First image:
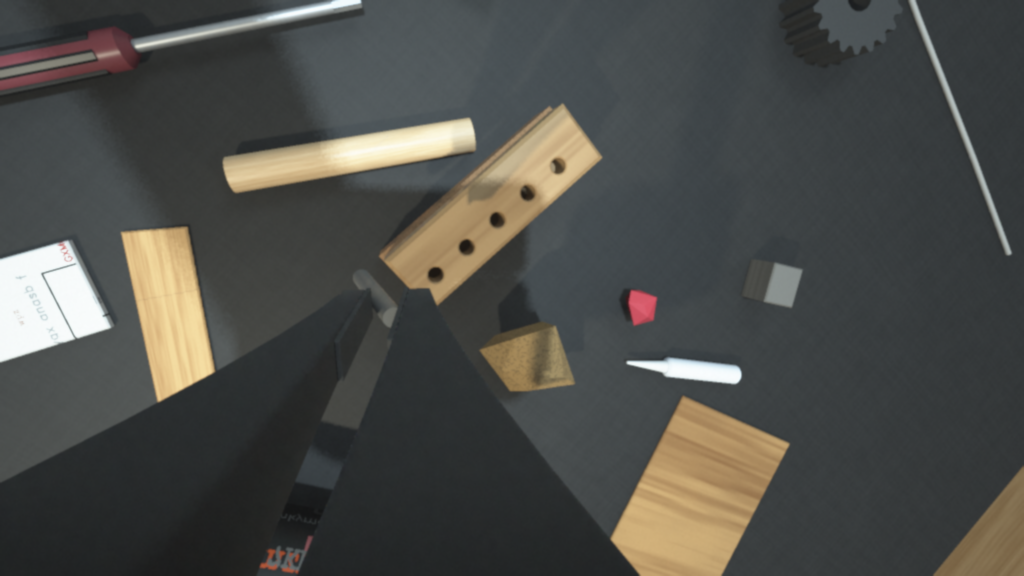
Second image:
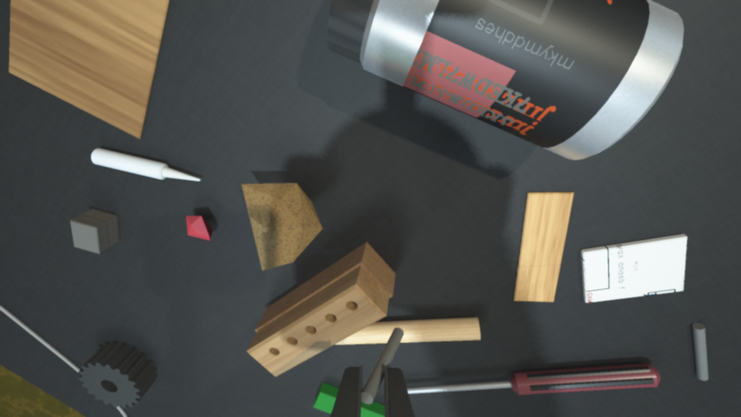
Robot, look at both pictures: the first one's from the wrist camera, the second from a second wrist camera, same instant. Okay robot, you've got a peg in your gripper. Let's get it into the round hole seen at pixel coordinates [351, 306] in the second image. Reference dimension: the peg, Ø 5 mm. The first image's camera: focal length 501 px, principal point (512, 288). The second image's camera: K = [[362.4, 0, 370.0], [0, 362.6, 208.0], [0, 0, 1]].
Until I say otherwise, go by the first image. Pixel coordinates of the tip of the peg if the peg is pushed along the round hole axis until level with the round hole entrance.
(363, 272)
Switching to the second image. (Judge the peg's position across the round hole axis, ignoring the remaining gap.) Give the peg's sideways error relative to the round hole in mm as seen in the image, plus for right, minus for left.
+23.5 mm
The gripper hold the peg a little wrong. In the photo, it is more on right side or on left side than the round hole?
Right side
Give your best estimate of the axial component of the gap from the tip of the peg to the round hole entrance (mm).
12.2
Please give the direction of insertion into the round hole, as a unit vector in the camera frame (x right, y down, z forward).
[0.13, -0.42, 0.90]
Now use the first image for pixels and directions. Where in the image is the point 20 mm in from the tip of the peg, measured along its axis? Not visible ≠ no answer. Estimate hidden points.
(375, 295)
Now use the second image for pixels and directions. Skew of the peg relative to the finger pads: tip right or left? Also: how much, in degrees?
20° right
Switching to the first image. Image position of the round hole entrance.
(436, 274)
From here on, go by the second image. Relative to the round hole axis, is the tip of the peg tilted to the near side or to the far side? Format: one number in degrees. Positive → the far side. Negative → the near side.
5
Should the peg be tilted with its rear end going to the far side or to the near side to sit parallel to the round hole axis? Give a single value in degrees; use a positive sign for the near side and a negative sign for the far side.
-5
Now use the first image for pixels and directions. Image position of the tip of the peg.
(361, 277)
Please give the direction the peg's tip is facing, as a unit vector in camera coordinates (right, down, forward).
[-0.45, -0.26, 0.85]
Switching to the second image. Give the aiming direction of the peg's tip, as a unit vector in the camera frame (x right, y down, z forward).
[0.36, -0.29, 0.89]
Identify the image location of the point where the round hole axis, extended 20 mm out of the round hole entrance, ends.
(343, 336)
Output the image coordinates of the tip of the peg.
(398, 332)
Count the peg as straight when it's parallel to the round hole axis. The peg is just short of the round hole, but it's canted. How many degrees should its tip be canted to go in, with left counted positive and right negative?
+15°
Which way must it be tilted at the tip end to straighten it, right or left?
left
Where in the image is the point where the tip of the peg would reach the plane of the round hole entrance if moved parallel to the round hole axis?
(400, 313)
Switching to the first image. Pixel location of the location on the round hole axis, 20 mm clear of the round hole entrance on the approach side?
(441, 283)
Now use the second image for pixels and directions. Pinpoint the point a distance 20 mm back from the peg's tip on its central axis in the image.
(384, 361)
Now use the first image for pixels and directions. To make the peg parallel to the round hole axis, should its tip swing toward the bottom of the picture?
yes
